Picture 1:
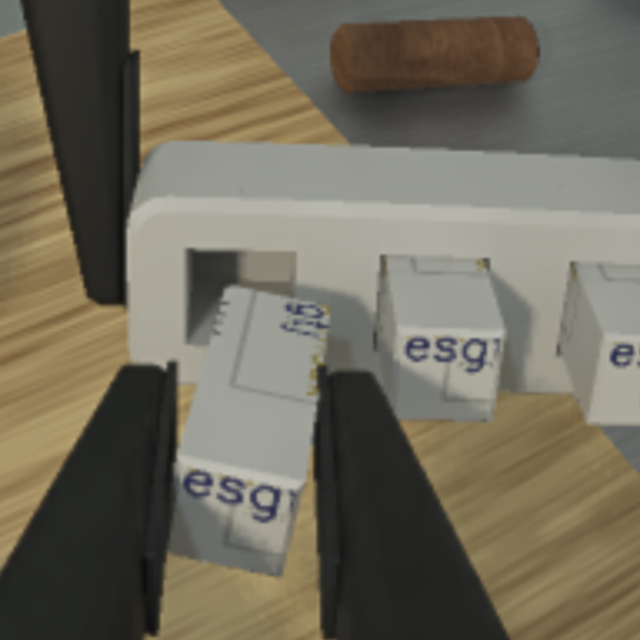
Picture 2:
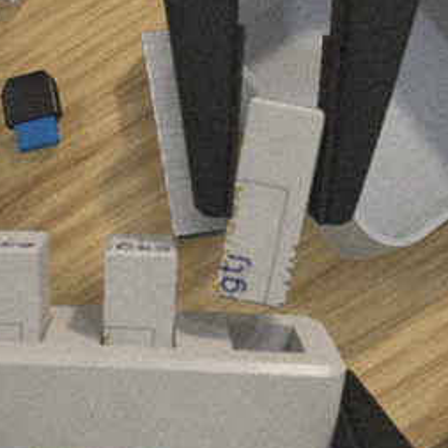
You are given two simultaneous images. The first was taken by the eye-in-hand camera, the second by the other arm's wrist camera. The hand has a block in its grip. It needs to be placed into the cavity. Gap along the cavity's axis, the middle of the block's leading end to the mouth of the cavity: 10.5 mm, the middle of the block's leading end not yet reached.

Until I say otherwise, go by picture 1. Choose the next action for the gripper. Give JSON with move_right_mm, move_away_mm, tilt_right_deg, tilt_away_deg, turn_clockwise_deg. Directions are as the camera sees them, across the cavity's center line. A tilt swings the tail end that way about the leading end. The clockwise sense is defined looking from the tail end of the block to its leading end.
{"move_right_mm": -4.7, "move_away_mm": -0.5, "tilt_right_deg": 6, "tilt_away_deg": 0, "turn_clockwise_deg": -8}
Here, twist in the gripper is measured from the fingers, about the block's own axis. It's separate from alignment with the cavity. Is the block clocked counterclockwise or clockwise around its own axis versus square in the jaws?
clockwise
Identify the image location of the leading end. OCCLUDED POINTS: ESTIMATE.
(269, 337)
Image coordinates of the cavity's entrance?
(239, 299)
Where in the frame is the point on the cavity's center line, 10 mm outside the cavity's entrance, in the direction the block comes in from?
(238, 331)
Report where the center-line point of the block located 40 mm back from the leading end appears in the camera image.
(234, 501)
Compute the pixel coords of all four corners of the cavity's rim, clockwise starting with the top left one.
(185, 248), (297, 251), (292, 348), (184, 345)
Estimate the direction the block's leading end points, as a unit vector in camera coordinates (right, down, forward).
[0.12, -0.52, 0.85]
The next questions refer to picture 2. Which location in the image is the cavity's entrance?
(264, 337)
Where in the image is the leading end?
(249, 293)
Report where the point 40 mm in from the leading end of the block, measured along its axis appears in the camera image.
(283, 121)
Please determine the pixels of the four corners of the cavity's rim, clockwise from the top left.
(226, 321), (293, 325), (306, 353), (232, 350)
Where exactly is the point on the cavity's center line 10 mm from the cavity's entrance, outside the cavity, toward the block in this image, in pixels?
(269, 297)
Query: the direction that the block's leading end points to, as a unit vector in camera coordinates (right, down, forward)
[-0.14, 0.88, 0.45]
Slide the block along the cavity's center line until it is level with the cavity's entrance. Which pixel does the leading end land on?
(245, 335)
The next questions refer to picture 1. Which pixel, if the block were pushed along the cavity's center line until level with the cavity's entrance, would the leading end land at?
(269, 303)
